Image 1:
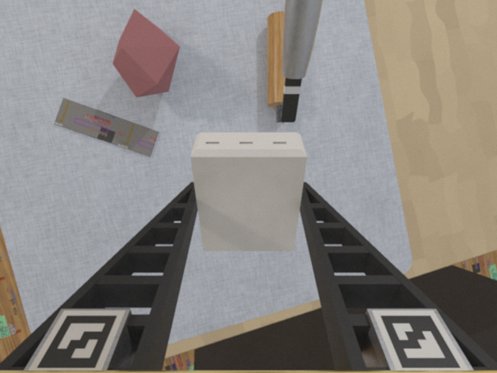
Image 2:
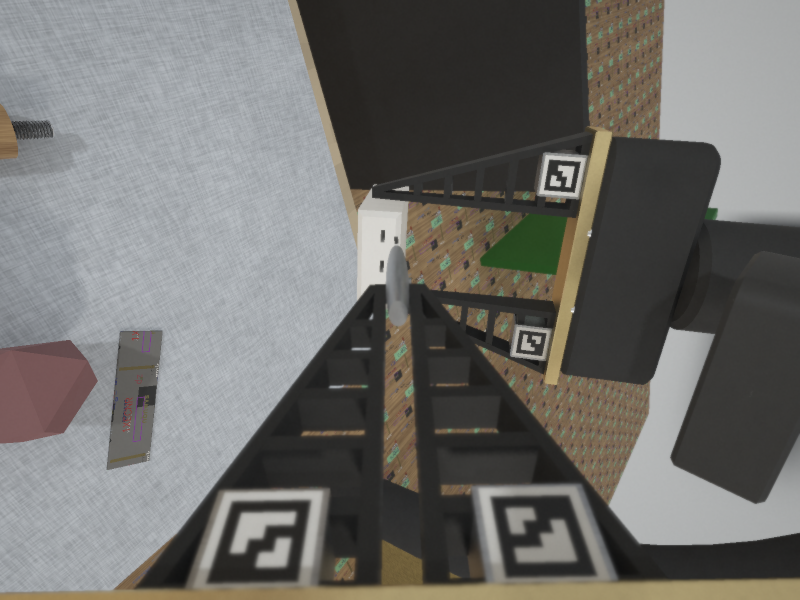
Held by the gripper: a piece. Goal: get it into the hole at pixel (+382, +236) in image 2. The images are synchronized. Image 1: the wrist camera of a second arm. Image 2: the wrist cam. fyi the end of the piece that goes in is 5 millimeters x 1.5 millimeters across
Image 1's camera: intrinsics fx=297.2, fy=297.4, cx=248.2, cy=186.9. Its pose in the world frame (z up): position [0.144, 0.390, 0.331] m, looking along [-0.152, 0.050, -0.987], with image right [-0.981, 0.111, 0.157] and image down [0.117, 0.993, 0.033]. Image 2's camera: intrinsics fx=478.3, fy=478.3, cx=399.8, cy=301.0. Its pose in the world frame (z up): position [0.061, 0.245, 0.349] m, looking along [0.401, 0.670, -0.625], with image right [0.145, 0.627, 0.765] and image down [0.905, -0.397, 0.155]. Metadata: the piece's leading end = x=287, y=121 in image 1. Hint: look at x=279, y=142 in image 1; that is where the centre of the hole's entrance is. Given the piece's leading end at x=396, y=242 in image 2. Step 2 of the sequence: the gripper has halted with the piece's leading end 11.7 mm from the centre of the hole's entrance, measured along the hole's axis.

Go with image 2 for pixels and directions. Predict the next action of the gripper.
Swing the piece's tail end 4° to the left and 3° away from the viewer, pivoting on its tip. Twist it 4° clockwise, as seen from its tail end. Move the piece 6 mm to the left and 3 mm away from the viewer. Then slide it straight in.
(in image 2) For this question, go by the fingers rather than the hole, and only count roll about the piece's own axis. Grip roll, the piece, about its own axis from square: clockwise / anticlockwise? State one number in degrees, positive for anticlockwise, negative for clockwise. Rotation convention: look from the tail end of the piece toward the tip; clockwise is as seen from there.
0
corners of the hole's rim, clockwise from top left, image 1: x=272, y=141, x=286, y=141, x=286, y=143, x=273, y=143
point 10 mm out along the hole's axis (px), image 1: x=281, y=118
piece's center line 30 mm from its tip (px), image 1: x=300, y=24
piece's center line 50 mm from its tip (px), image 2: x=397, y=292
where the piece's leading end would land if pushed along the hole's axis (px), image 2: x=398, y=233
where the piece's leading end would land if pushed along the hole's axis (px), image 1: x=285, y=151
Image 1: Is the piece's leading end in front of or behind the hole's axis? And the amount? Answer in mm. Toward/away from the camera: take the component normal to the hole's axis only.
in front, 6 mm
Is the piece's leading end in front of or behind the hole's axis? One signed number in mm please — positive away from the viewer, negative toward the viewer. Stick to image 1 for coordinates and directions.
-6
